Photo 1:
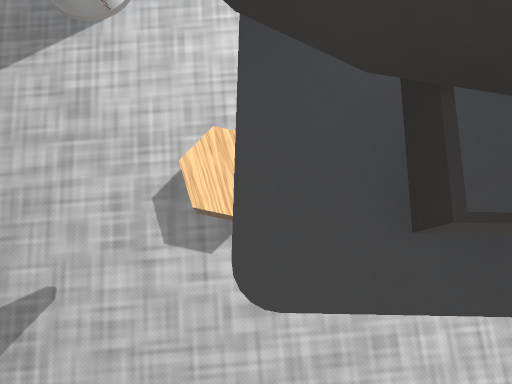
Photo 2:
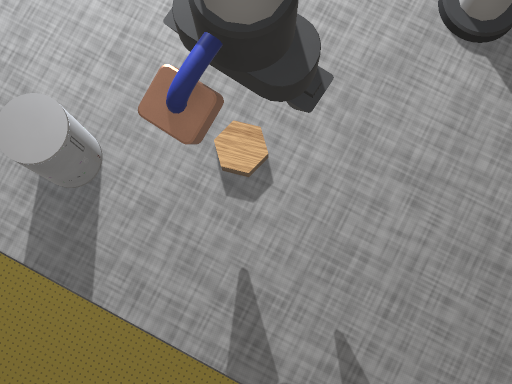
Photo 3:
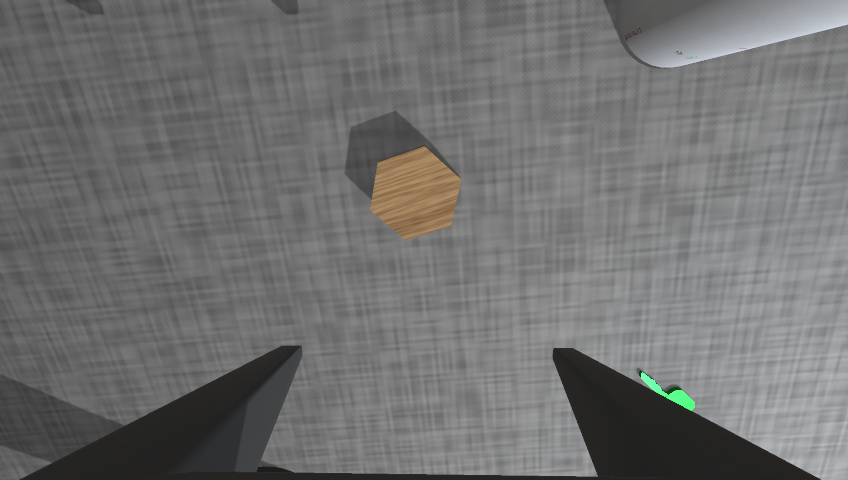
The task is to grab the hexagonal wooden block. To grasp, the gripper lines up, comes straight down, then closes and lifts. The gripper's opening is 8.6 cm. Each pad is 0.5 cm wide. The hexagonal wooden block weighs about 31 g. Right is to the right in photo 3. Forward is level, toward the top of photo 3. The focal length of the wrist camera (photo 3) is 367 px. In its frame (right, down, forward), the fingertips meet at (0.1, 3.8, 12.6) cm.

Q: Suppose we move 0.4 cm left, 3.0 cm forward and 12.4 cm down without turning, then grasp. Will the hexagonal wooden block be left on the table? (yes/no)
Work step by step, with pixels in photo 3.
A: Open fingertips: (354, 198) and (488, 199)
Their height above the table: 1.4 cm
Way in: clear.
The fingers overlap it by 0.9 cm from their tips.
Width at the pads: 5.3 cm
Once gripped, the pads press on it about 10° from head-on.
Weight: about 31 g
Center of mass: (415, 192), 0.4 cm horizontally from the middle of where it's gripped
The pads can hold that.
Answer: no

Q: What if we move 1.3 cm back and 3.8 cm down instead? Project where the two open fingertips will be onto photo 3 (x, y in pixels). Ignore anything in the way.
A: (332, 327) and (522, 329)

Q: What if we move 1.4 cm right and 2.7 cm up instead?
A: (319, 408) and (635, 411)

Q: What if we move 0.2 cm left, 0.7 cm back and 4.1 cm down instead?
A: (328, 312) and (516, 314)
